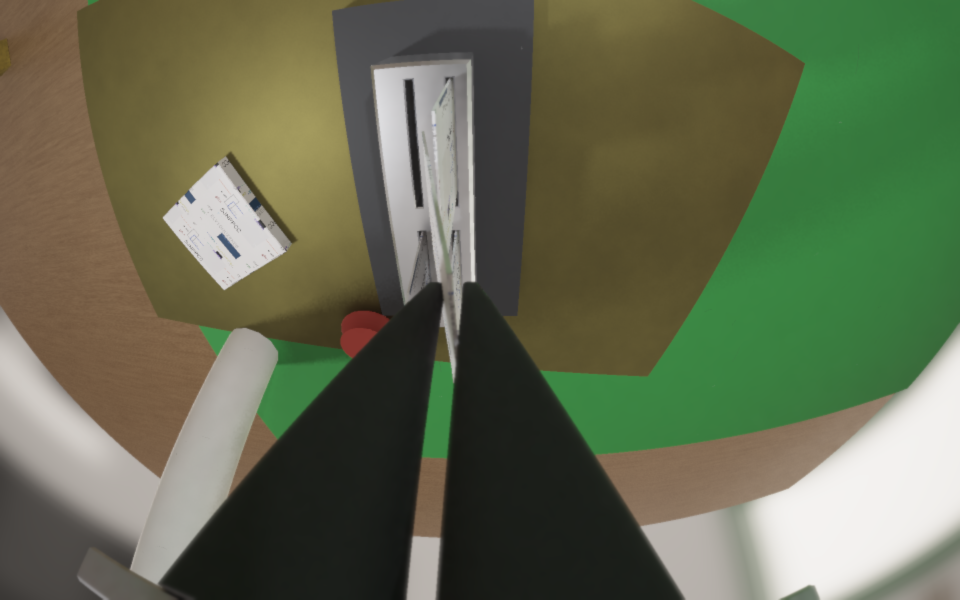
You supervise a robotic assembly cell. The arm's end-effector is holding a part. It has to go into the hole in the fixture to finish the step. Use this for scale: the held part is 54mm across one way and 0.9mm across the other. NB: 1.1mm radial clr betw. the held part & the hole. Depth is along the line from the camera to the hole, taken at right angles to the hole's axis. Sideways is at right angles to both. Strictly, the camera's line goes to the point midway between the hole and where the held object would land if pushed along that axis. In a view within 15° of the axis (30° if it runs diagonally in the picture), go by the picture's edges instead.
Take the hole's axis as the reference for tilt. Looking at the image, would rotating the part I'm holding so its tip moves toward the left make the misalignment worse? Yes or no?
Yes
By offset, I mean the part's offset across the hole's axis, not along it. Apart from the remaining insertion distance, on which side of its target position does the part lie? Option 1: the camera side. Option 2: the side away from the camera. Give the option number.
2
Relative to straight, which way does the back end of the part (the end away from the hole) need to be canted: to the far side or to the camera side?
Far side
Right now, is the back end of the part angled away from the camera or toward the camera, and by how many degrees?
Toward the camera, 5 degrees
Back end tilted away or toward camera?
toward
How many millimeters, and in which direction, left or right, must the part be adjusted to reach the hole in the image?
12.8 mm, left
